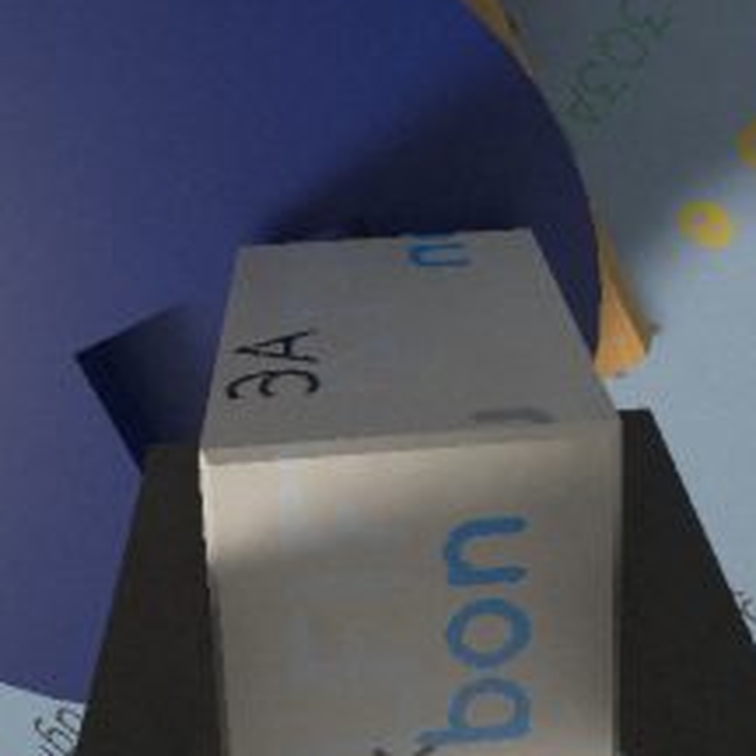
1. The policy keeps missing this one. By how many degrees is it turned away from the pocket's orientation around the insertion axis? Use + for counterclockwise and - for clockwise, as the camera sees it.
-23°
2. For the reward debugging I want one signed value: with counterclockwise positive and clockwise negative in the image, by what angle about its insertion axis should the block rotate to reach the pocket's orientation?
23°
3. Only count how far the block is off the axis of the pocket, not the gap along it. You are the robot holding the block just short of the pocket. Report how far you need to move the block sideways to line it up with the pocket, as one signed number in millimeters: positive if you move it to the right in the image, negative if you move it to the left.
-12.6 mm
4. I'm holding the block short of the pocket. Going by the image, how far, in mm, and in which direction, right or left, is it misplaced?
12.6 mm, right
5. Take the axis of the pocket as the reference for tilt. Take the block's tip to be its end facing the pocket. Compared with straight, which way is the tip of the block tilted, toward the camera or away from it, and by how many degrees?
Toward the camera, 2°
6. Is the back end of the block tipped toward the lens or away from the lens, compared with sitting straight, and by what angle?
Away from the lens, 2°
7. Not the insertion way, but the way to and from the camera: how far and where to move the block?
5.4 mm farther from the camera
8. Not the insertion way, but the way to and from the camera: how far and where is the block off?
5.4 mm too close to the camera
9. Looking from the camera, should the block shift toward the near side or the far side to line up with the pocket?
Far side
